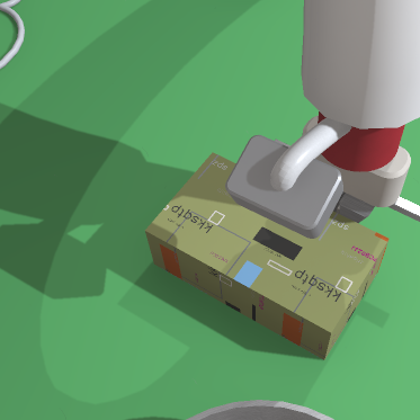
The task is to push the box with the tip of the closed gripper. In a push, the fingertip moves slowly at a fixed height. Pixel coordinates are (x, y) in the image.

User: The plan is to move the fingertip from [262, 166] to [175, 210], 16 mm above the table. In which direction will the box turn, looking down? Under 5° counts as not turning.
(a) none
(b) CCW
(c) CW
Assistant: b
